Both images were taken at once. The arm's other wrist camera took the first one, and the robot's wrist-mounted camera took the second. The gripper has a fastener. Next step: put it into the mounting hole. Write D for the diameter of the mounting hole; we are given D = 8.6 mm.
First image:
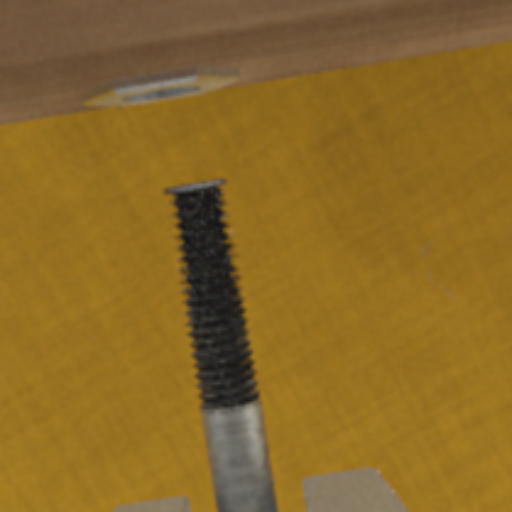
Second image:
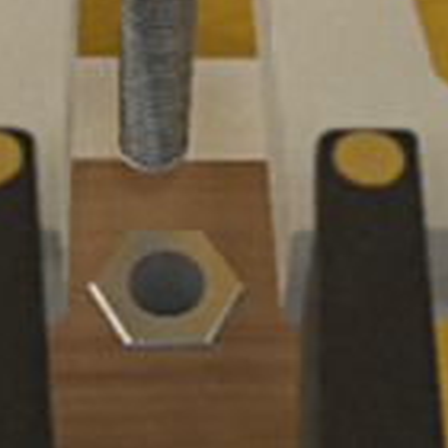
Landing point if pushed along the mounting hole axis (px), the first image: [181, 101]
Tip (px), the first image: [194, 183]
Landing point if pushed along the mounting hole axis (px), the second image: [151, 199]
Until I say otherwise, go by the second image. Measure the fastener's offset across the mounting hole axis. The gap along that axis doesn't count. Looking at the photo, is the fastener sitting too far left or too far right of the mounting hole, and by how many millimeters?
Too far left, 2.1 mm
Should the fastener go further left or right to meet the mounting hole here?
right
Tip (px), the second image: [153, 146]
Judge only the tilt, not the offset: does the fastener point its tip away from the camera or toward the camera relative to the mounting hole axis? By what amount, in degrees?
0 deg
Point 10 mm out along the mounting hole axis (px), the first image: [177, 191]
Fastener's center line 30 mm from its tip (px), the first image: [234, 431]
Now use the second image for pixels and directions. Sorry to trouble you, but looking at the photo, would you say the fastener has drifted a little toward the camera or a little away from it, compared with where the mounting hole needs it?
away
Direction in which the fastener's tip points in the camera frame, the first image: [-0.15, -0.95, -0.27]
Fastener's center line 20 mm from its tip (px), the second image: [157, 16]
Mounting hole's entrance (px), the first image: [161, 94]
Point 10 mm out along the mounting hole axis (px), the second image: [169, 225]
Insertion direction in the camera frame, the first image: [-0.15, -0.95, -0.27]
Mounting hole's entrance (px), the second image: [166, 283]
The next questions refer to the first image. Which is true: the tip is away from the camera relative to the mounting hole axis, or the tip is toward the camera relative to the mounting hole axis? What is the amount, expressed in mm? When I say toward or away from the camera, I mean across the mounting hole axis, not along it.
Away, 11.2 mm
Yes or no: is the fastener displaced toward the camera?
No
